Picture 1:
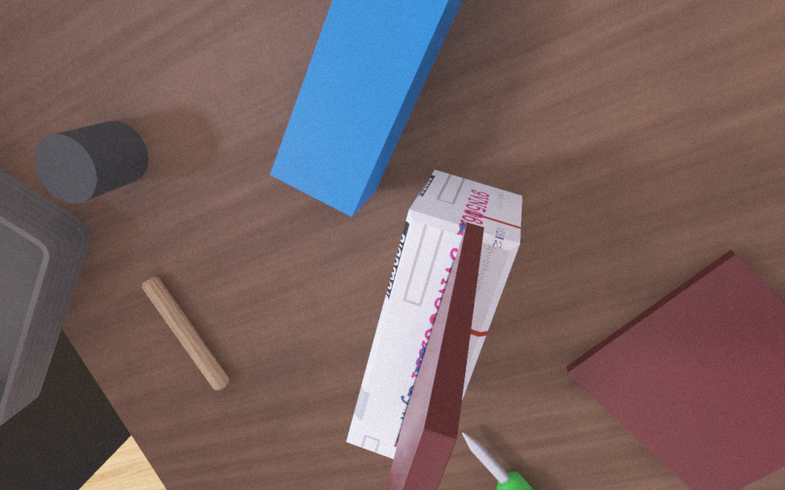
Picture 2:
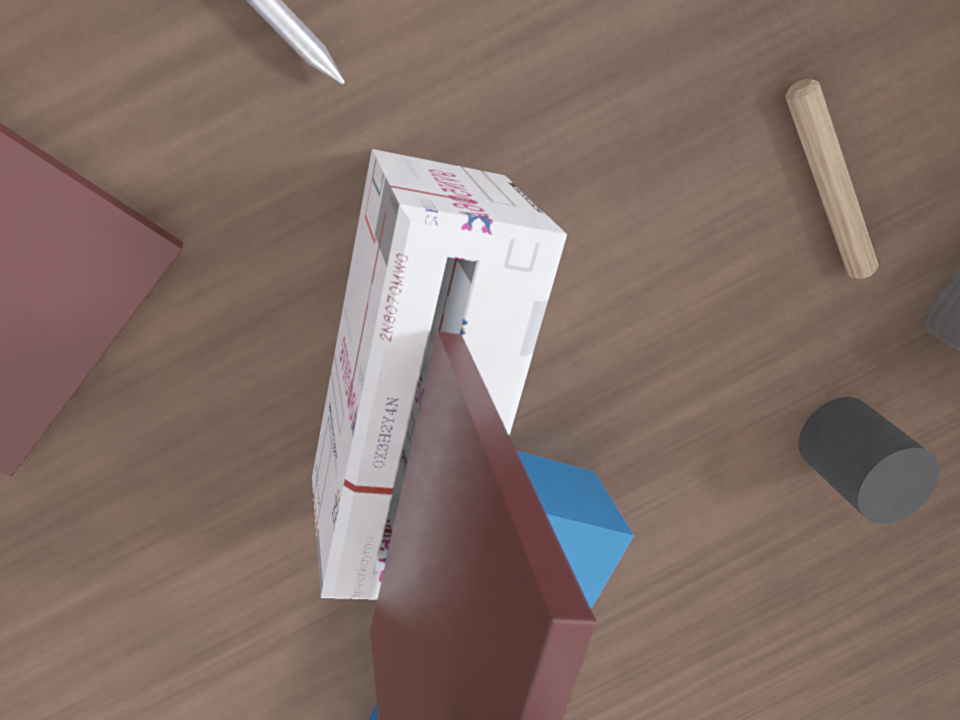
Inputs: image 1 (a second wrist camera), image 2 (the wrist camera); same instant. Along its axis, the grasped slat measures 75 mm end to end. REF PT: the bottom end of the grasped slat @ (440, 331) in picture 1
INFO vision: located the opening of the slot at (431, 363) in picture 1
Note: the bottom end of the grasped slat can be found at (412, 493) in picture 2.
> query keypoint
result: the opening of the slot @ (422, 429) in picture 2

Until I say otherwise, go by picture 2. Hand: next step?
Tilt the grasped slat's tail end 3° farther from the camera, pivoting on its leading end. Move the grasped slat 0.50 cm right and 1.16 cm closer to the camera. Then push it straight in.
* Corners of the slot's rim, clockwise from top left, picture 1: (454, 258), (474, 264), (411, 452), (394, 446)
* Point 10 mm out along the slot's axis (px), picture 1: (425, 383)
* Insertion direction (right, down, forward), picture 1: [0.22, -0.36, 0.91]
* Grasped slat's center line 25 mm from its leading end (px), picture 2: (430, 576)
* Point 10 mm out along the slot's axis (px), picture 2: (431, 458)
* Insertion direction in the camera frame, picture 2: [-0.22, -0.43, 0.87]
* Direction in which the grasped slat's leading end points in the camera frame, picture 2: [-0.19, -0.39, 0.90]
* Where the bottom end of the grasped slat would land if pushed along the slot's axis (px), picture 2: (410, 485)
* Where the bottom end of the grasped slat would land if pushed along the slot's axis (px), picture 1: (441, 327)
